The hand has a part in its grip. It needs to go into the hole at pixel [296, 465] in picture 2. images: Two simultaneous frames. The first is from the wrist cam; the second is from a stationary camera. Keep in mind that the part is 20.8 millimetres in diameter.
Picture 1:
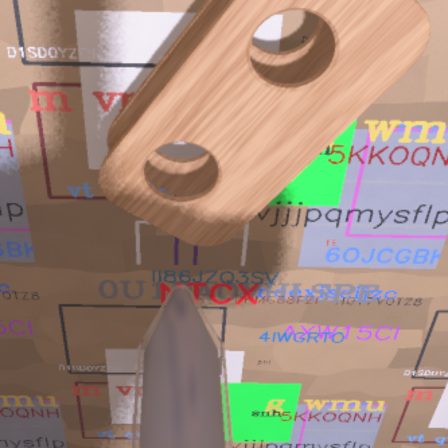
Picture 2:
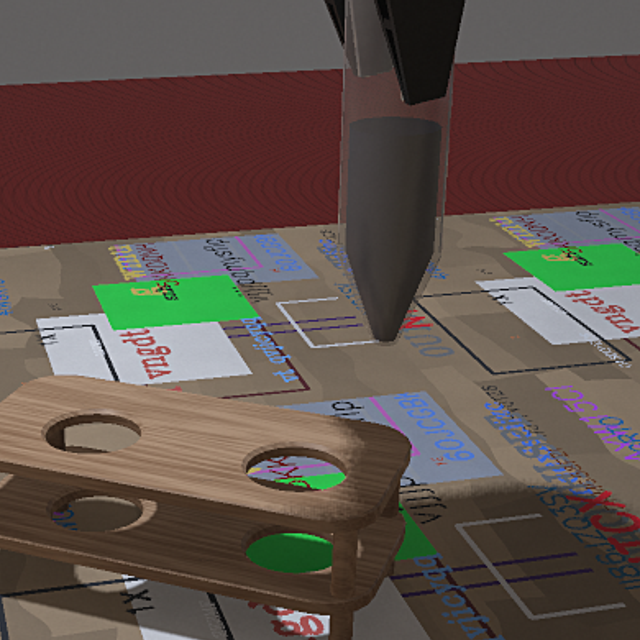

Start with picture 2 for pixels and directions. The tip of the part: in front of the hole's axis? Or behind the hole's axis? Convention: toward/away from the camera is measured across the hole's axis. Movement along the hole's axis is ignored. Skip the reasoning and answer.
Behind
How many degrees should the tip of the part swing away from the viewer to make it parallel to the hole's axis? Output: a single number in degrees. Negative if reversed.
1
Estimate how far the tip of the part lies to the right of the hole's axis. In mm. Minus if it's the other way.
17.2
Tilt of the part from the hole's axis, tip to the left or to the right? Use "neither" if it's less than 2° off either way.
neither
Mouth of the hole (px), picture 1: (181, 174)
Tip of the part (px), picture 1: (180, 291)
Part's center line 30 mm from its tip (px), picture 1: (181, 397)
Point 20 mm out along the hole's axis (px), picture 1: (180, 222)
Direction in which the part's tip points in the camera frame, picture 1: [-0.03, -0.54, 0.84]
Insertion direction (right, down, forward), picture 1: [0.00, -0.54, 0.84]
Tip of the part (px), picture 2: (384, 341)
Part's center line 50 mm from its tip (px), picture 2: (397, 95)
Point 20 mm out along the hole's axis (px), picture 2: (299, 379)
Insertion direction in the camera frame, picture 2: [0.00, 0.89, 0.45]
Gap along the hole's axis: 26.5 mm
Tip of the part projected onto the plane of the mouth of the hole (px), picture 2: (377, 455)
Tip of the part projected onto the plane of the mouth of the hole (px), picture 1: (182, 223)
